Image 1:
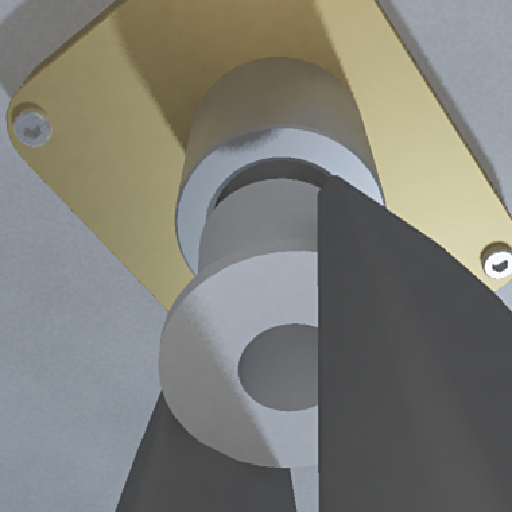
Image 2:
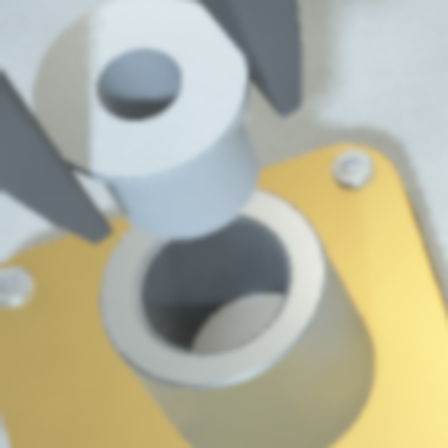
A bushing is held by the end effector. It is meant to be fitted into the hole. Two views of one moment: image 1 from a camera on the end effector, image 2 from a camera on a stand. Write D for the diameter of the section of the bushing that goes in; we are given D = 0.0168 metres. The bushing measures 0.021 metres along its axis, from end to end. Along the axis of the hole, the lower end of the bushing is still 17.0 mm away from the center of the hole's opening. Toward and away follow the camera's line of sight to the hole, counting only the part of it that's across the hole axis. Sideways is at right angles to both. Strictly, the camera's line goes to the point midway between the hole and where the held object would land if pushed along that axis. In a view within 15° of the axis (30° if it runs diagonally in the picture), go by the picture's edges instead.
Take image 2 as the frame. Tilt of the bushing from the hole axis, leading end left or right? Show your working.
Leading end at [185, 174]
20 mm back along its center line: [141, 87]
If it were straight, that would be at [133, 88]
The difference has a component of 7.3 px right
At about 9.52 px/mm, that's 7.3 / 9.52 = 0.8 mm
Its back end leans asin(0.8 / 20) = 2° that way, so its leading end points left
=> left
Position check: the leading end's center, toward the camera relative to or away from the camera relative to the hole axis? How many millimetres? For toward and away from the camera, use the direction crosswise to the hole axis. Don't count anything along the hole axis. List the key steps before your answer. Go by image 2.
Image 2: leading end at [185, 174], hole at [212, 283]
Image 1: leading end at [278, 252], hole at [280, 227]
Let g be the gap along the axis, d the offset away from image 2's camera, and s the offset to the right in image 2
s ≈ 4.1 mm
In image 2 it looks 12.3 mm out along the axis: 0.5 g + 0.86 d - 0.01 s = 12.3
In image 1 it looks 2.6 mm out along the axis: 0.46 g - 0.61 d - 0.64 s = 2.6
Solving: g = 17.2 mm, d = 4.4 mm
=> 4.4 mm away
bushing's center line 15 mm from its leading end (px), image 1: [287, 331]
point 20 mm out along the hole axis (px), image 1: [284, 314]
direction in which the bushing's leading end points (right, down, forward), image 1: [-0.03, -0.55, 0.84]
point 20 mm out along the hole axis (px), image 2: [163, 207]
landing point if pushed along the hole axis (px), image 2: [225, 239]
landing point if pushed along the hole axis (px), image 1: [276, 184]
